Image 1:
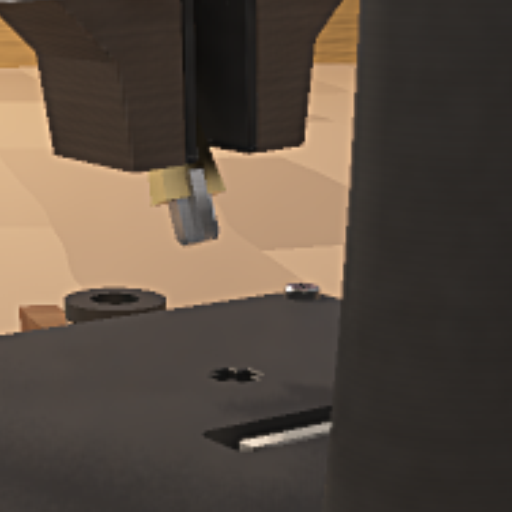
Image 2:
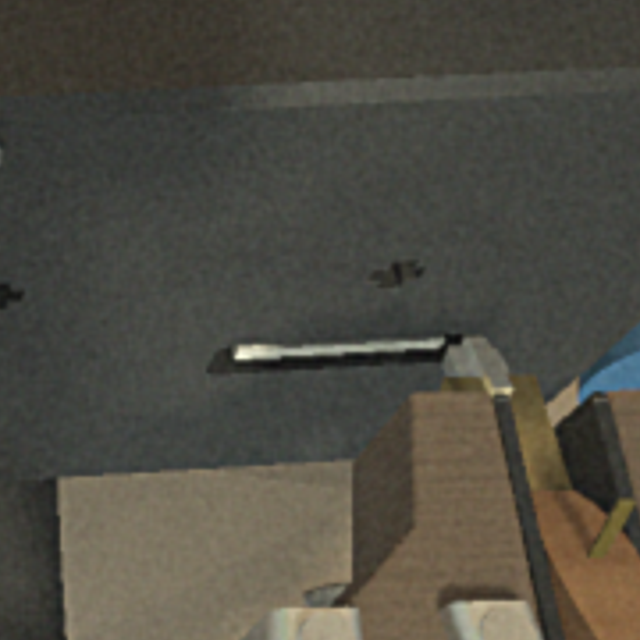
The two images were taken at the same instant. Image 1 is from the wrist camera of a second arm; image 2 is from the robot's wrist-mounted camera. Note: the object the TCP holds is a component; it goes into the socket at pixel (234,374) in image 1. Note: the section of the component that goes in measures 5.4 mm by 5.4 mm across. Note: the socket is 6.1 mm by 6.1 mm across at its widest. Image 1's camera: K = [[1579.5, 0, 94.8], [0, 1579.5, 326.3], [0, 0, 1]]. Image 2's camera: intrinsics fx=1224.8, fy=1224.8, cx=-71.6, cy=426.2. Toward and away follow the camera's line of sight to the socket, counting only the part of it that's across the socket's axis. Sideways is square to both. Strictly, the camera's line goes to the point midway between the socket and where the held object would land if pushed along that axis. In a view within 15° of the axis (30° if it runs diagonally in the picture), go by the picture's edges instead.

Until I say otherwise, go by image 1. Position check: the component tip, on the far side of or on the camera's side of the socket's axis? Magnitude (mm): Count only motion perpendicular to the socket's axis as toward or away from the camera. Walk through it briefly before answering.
Image 1: tip at (199, 242), socket at (234, 374)
Image 2: tip at (466, 351), socket at (396, 275)
Let g be the gap along the axis, d the offset away from image 1's camera, and s the offset to the right in image 1
s ≈ -4.6 mm
In image 1 it looks 16.3 mm out along the axis: 0.96 g + 0.27 d = 16.3
In image 2 it looks 4.8 mm across the axis (right is positive): 0.9 d + 0.43 s = 4.8
Solving: g = 14.9 mm, d = 7.5 mm
Answer: far side, 7.5 mm
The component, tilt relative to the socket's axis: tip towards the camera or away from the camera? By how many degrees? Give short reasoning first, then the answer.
If it were straight, the component would be seen about 79° from end-on
It's seen about 95° from end-on
Its rear end leans 95 - 79 = 16° away from the camera, so its tip points towards the camera
Answer: towards, 16 deg
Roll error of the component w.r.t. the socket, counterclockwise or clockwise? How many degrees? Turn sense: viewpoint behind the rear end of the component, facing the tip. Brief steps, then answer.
Across its tip, its midline runs from (186, 245) to (213, 240)
Matched to the socket, that would run from (185, 245) to (213, 240)
So it's rolled about 1° counterclockwise
Answer: counterclockwise, 1 deg
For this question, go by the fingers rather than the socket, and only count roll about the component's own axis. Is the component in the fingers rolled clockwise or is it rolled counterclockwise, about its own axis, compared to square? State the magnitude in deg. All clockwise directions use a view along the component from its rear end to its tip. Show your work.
Across its tip, its midline runs from (186, 245) to (213, 240)
Square in the fingers, that would run from (185, 245) to (213, 240)
So it's rolled about 1° counterclockwise
Answer: counterclockwise, 1 deg
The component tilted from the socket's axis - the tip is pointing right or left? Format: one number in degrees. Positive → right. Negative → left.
15
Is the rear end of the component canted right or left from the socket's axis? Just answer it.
left
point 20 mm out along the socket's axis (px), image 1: (238, 212)
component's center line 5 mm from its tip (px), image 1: (190, 203)
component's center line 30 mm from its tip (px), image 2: (580, 572)
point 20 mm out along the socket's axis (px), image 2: (437, 429)
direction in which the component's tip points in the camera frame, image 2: [-0.03, -0.70, 0.71]
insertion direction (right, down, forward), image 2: [-0.07, -0.91, 0.41]
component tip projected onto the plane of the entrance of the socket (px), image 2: (433, 234)
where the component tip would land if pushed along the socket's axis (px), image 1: (197, 357)
